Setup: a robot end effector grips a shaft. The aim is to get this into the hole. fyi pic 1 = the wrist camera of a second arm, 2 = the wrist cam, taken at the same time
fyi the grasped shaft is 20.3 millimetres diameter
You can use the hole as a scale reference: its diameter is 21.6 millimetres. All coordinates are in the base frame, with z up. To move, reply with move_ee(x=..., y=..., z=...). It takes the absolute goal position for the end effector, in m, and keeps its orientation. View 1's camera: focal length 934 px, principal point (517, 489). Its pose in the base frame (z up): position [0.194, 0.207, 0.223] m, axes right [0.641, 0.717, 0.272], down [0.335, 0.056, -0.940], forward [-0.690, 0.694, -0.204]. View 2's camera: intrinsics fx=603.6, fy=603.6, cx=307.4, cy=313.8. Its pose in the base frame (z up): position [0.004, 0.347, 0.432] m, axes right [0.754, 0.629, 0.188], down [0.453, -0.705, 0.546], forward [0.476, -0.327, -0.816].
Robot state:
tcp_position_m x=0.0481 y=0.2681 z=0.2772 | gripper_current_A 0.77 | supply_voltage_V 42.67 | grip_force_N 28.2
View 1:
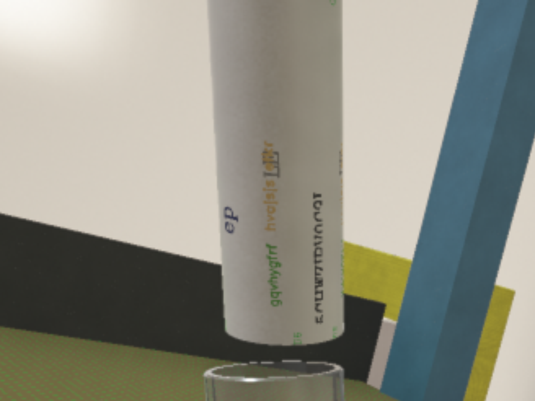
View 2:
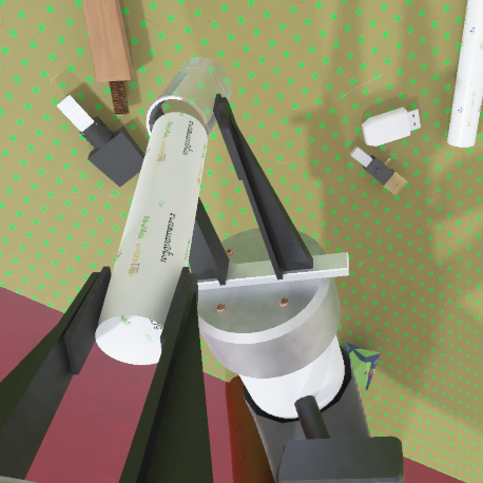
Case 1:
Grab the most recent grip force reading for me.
28.2 N
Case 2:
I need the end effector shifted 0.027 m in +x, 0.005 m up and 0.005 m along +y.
move_ee(x=0.0751, y=0.2731, z=0.2822)
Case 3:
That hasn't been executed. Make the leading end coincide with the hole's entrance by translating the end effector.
move_ee(x=0.0466, y=0.2686, z=0.2694)
